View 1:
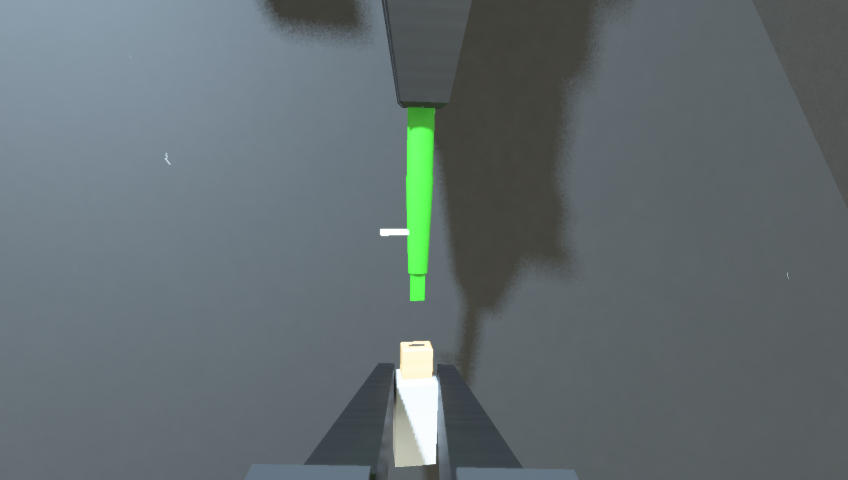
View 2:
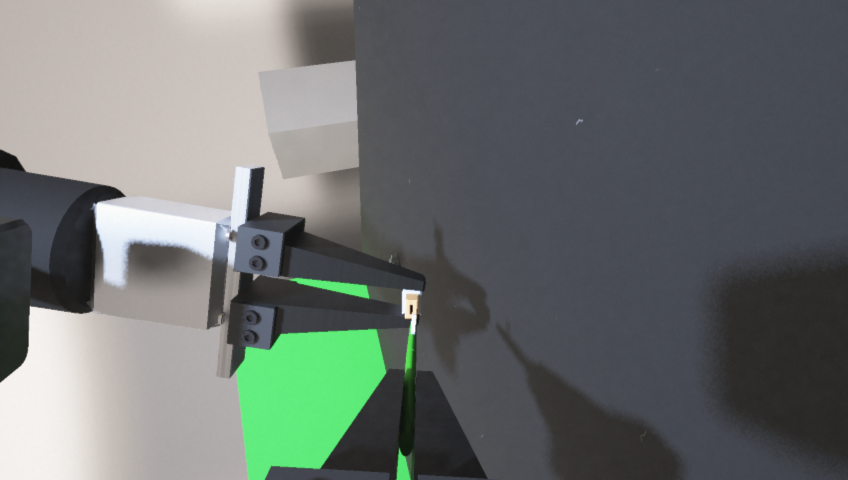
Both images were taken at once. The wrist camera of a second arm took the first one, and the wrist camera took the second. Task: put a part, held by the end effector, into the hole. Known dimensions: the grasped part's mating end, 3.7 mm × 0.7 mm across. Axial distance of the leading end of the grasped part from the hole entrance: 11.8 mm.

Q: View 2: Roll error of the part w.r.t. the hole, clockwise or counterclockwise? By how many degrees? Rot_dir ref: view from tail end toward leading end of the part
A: clockwise, 2°
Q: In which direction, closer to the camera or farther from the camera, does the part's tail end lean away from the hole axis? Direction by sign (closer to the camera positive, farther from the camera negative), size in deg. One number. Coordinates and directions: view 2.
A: 0
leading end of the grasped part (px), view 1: (417,300)
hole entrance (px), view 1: (416,345)
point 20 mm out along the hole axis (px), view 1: (418,270)
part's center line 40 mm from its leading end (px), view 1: (420,137)
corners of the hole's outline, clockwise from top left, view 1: (408,344), (424,343), (425,345), (408,346)
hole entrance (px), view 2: (411,309)
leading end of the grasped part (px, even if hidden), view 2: (413,321)
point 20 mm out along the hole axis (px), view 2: (409,329)
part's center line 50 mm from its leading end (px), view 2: (409,392)
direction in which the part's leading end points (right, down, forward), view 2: [0.00, -0.20, 0.98]
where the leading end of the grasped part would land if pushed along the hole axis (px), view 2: (414,309)
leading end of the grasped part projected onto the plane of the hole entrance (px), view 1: (416,343)
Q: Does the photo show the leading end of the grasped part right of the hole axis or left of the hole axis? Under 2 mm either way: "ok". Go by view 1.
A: ok
